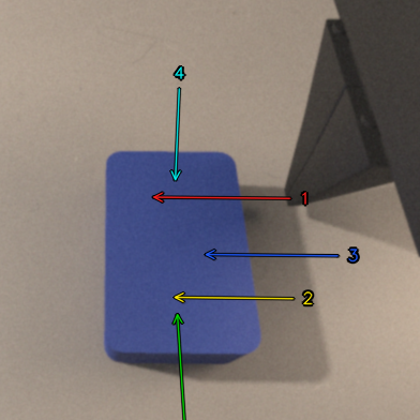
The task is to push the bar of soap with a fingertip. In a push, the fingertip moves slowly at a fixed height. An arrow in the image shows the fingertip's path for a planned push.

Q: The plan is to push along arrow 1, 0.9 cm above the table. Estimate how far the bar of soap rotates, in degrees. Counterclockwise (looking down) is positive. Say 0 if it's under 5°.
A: 32
